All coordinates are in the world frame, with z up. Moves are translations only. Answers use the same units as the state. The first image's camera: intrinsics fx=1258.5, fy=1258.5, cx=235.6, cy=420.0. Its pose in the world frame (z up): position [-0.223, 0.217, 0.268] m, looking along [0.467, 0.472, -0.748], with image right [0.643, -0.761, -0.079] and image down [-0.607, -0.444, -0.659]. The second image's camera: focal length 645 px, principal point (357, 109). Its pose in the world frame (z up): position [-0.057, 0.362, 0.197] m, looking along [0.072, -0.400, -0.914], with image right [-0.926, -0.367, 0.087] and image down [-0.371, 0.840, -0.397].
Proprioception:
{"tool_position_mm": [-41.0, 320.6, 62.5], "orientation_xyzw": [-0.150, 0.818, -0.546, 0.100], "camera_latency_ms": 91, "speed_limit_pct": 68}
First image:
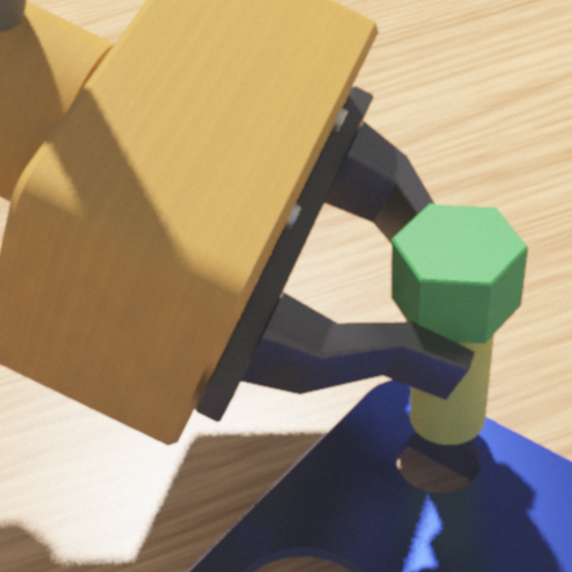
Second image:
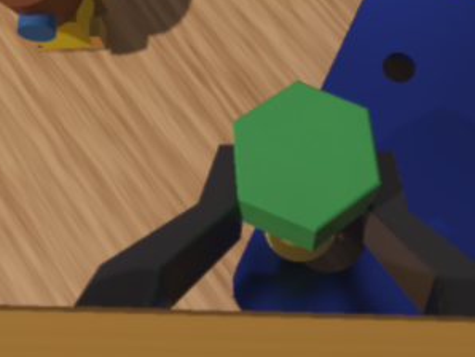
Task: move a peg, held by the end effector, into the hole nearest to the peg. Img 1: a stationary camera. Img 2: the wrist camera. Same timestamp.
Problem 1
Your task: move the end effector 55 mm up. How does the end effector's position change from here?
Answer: [0.0, 0.0, 55.0]

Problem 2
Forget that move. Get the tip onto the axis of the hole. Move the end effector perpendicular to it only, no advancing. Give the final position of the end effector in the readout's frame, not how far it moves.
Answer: [-48.4, 317.8, 62.5]
